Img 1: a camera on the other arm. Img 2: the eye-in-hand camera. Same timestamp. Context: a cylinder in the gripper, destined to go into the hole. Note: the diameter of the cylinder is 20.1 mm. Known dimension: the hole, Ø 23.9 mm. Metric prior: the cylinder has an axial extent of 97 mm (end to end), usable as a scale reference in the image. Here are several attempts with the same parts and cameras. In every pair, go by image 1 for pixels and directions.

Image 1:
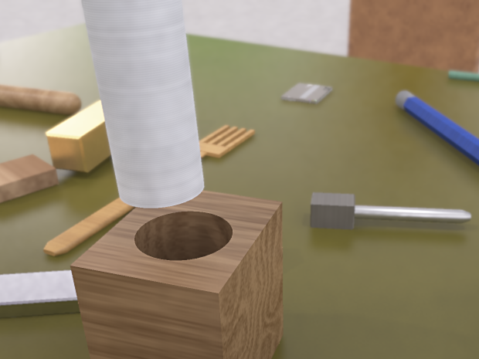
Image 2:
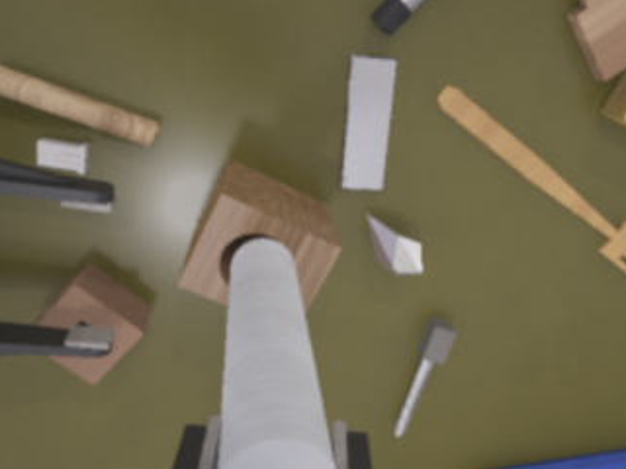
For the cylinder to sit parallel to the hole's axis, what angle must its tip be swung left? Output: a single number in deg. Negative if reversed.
2

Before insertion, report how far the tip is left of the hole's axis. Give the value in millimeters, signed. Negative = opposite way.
4.0

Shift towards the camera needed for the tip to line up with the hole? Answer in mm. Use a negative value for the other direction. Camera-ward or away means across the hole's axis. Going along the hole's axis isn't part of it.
3.1
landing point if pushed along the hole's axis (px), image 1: (166, 229)

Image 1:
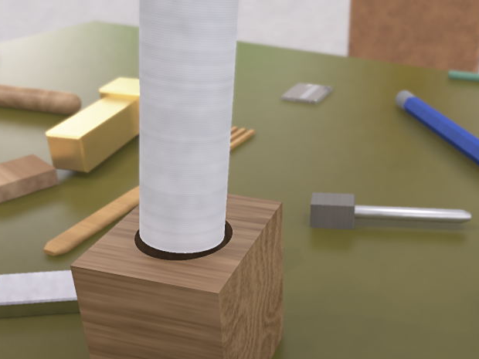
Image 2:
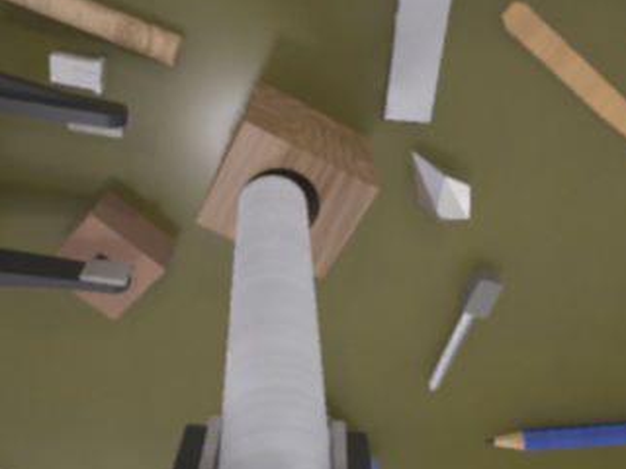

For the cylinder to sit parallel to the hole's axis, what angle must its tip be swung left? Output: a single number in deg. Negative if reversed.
-7

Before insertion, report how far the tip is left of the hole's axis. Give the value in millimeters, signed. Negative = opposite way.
0.4

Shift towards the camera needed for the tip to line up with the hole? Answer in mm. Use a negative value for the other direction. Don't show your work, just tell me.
-2.3
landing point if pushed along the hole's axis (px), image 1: (183, 239)
